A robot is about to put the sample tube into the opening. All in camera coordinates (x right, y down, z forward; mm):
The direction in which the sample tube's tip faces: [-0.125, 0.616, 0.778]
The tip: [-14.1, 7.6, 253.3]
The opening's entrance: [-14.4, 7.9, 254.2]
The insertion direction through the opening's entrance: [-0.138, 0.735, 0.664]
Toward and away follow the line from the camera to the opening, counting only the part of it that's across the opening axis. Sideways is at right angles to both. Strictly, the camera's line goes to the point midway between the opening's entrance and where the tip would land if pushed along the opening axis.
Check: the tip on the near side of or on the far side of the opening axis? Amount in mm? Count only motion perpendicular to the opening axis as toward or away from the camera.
0.4 mm to the near side
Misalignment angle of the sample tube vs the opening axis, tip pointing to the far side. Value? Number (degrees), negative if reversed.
+9
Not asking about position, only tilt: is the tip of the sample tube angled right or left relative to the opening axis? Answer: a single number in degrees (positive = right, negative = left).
0
